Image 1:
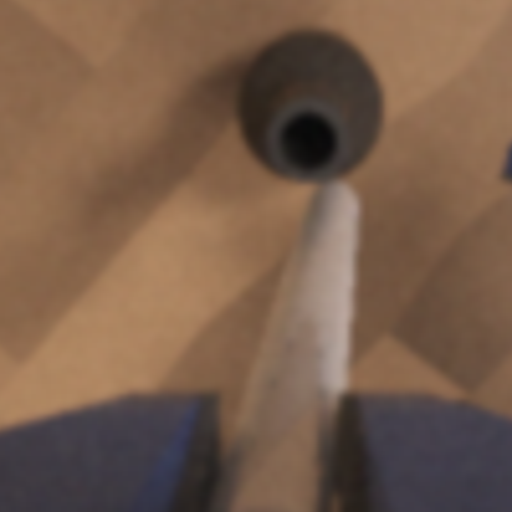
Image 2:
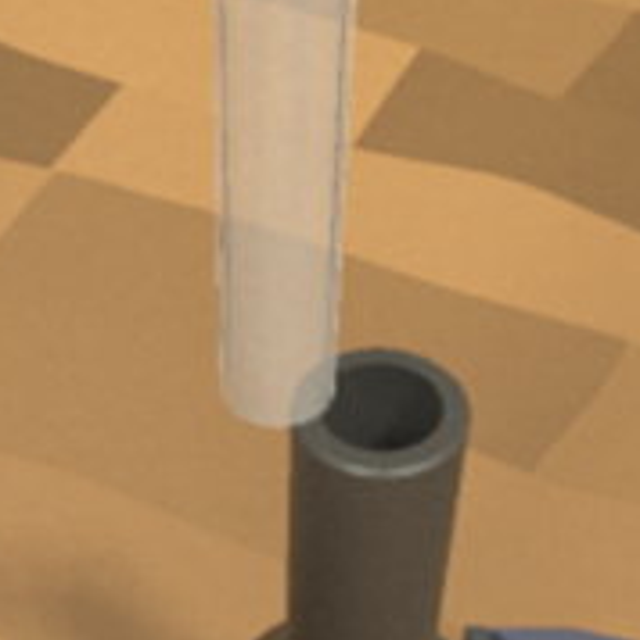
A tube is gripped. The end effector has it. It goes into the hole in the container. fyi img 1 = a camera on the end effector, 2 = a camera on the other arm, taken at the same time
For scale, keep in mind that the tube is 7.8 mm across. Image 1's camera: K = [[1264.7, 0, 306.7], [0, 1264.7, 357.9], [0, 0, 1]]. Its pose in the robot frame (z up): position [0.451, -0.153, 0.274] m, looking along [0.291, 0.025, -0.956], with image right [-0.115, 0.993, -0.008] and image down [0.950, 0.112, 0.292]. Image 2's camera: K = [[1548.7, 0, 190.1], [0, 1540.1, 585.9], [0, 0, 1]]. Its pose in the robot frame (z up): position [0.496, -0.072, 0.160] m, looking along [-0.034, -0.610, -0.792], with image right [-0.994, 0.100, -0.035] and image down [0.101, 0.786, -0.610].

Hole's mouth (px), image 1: (308, 141)
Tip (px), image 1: (332, 207)
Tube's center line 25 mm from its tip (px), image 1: (326, 238)
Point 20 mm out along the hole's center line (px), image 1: (307, 159)
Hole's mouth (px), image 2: (380, 406)
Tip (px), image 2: (277, 387)
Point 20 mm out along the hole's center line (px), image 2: (400, 189)
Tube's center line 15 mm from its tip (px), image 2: (280, 207)
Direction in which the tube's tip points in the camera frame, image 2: [0.03, 0.64, 0.76]
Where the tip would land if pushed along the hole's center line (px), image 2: (276, 462)
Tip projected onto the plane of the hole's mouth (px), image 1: (331, 198)
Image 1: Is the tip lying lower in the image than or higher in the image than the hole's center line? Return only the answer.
Lower
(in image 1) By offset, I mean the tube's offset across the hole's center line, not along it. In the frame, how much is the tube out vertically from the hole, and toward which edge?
9.0 mm, toward the bottom edge
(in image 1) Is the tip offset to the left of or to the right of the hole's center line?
Right
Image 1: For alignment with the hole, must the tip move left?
Yes
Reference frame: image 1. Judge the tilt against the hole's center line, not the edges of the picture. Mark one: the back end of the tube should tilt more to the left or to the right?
right
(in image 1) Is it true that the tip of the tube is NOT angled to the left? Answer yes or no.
yes
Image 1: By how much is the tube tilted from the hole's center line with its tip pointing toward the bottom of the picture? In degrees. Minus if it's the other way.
1
